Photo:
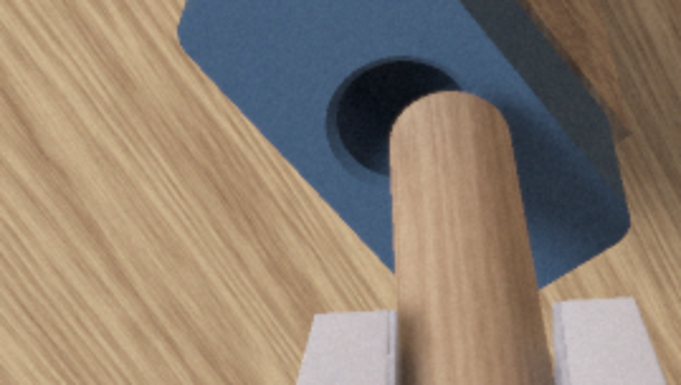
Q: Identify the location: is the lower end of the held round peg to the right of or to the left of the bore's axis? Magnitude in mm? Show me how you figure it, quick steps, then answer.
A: Tip at [449, 136], bore at [404, 126]
Gap along the axis ≈ 5.1 mm
Pushed straight in, it lands at [448, 116]
Its miss has a component of 44.2 px to the right
Scale that way ≈ 7.71 px/mm
Offset = 44.2 / 7.71 = 5.7 mm
Answer: right, 5.7 mm
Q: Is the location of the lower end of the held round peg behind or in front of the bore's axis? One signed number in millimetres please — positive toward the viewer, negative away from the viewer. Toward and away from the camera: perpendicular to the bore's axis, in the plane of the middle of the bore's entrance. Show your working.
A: Tip at [449, 136], bore at [404, 126]
Gap along the axis ≈ 5.1 mm
Pushed straight in, it lands at [448, 116]
Its miss has a component of 9.3 px toward the viewer
Scale that way ≈ 6.71 px/mm
Offset = 9.3 / 6.71 = 1.4 mm
Answer: 1.4
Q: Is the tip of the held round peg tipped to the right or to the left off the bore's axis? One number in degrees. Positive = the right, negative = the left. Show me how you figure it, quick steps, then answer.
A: Tip at [449, 136]
30 mm back along its center line: [464, 276]
If it were straight, that would be at [453, 274]
The difference has a component of 11.0 px to the right
At about 9.16 px/mm, that's 11.0 / 9.16 = 1.2 mm
Its rear end leans asin(1.2 / 30) = 2° that way, so its tip points to the left
Answer: -2
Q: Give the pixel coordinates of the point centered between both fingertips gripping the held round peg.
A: [478, 369]
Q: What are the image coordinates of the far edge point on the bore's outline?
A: [405, 184]
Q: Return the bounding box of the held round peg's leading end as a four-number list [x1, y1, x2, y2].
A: [405, 97, 493, 173]
